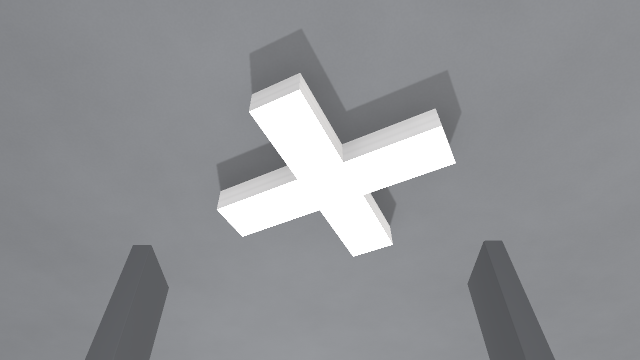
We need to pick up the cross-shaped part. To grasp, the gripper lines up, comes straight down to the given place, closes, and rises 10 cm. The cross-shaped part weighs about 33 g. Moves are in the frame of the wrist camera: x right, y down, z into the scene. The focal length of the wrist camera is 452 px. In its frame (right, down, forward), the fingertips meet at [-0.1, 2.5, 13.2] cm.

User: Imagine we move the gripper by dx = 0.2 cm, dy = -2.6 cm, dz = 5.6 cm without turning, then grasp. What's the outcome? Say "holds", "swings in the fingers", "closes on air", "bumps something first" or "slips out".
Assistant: holds

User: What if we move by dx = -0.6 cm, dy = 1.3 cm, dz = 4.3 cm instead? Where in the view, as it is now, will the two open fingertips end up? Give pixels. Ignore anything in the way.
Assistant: [183, 279] and [420, 276]

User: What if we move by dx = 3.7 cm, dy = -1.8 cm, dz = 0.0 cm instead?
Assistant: [285, 205] and [599, 201]

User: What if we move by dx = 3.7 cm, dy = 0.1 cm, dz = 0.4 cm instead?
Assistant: [289, 268] and [593, 264]

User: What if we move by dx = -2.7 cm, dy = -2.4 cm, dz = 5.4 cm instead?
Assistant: [139, 183] and [363, 180]

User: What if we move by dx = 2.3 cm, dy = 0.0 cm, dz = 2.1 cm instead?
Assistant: [249, 255] and [520, 252]

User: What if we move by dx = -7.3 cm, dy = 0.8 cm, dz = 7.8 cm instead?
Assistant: [63, 252] and [261, 250]
